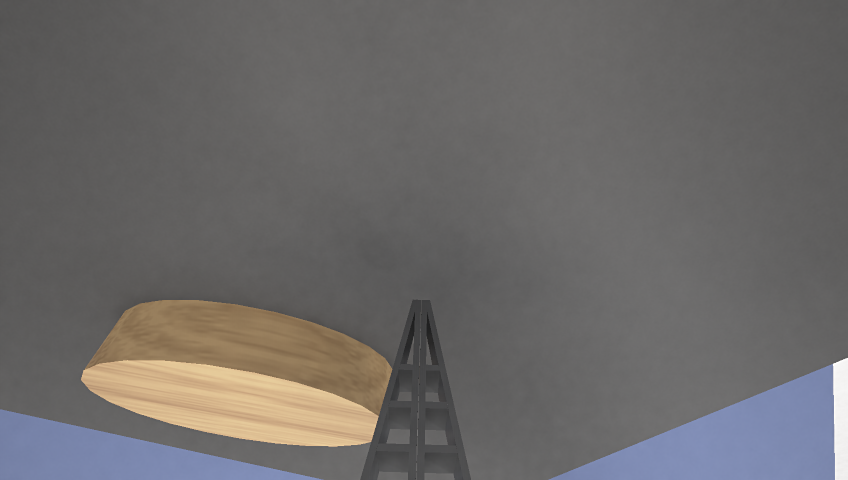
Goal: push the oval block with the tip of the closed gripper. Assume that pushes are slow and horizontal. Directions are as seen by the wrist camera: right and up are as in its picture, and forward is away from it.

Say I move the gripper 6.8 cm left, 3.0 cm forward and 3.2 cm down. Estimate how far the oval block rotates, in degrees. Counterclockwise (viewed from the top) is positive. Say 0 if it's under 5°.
0

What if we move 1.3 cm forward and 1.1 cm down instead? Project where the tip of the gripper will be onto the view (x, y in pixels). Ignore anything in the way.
(421, 334)

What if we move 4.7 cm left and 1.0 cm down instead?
(284, 341)

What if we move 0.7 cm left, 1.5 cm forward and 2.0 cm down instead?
(403, 356)

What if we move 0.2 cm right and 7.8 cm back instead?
(428, 397)

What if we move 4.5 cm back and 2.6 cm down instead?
(419, 454)
